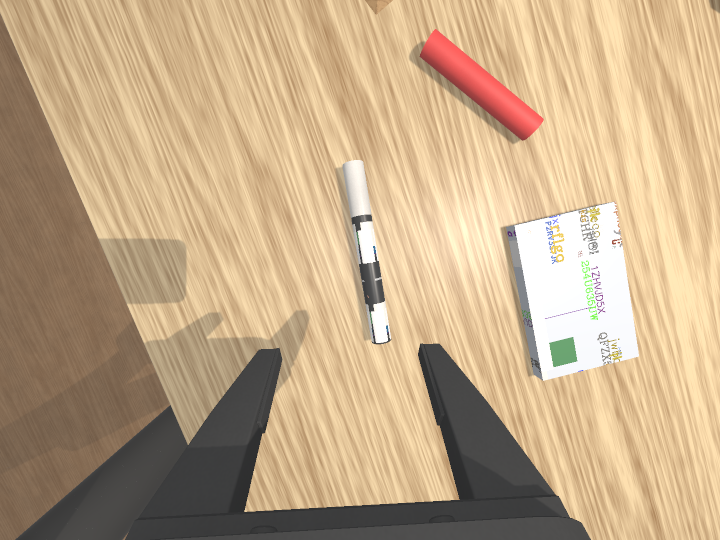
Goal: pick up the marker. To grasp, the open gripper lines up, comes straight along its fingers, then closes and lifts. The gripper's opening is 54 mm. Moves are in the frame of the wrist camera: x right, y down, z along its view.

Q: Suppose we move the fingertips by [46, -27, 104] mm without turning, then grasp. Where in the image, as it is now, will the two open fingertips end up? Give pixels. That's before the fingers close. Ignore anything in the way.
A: [379, 276] and [447, 275]

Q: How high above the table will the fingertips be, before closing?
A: 10 mm

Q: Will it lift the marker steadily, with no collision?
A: No
